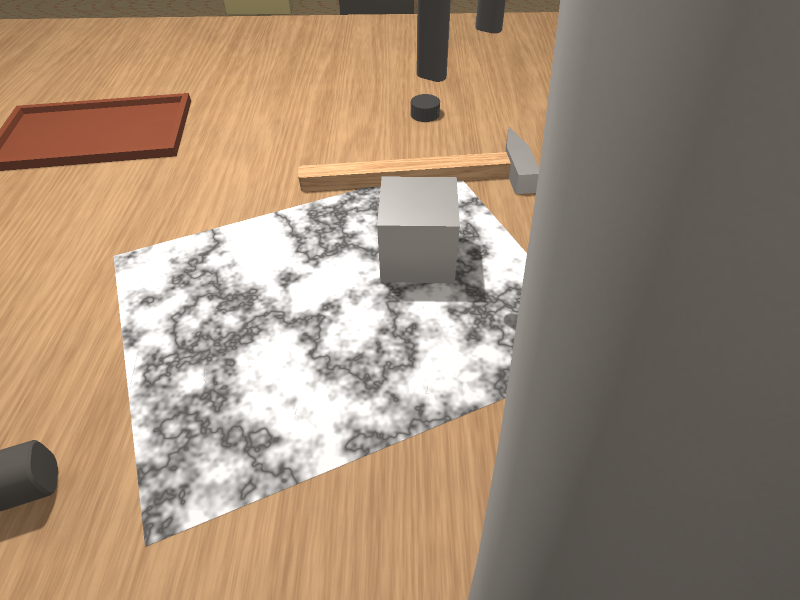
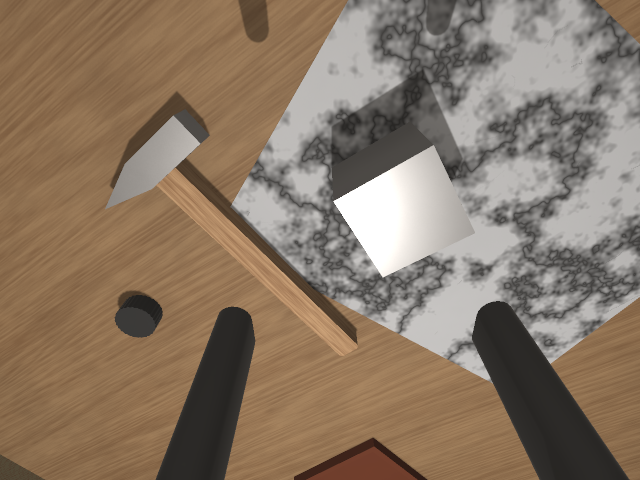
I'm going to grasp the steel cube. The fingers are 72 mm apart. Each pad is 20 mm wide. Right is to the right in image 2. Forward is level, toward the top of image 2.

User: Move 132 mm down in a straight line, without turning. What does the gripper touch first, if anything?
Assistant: The steel cube
